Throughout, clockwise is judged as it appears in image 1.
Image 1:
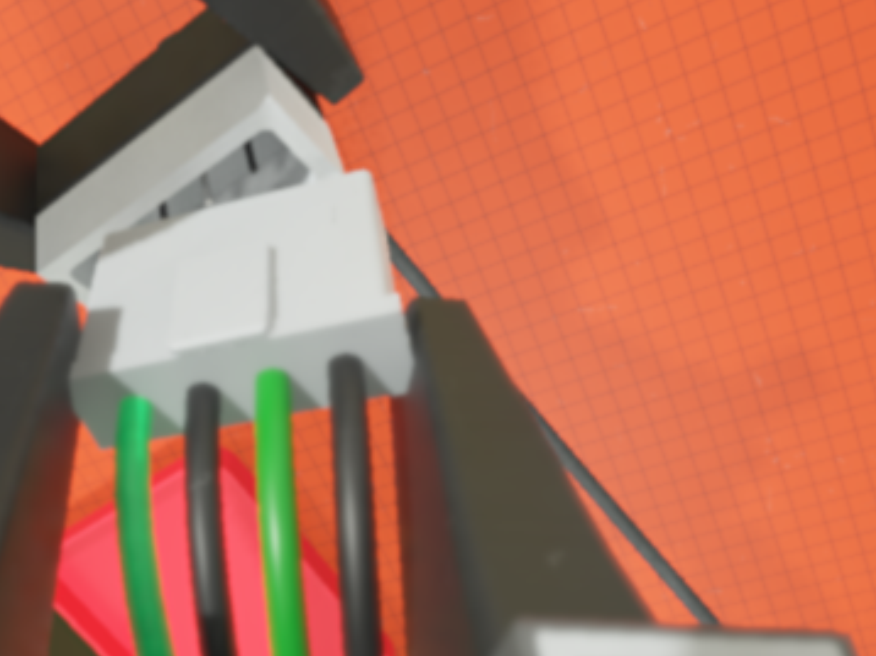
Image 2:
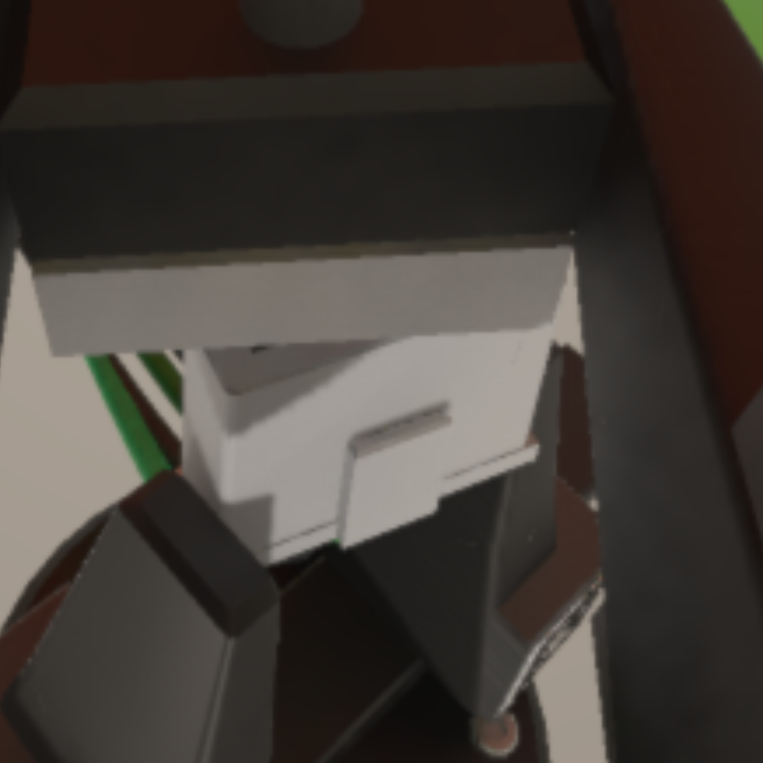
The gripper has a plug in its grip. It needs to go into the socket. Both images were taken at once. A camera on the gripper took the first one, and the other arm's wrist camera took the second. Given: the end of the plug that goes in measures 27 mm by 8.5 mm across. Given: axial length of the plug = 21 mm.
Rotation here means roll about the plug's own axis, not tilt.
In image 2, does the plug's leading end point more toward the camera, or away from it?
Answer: toward

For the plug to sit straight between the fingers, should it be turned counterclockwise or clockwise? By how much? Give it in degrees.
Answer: 19.0° clockwise

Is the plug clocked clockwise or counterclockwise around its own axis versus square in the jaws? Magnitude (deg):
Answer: 19.0° counterclockwise
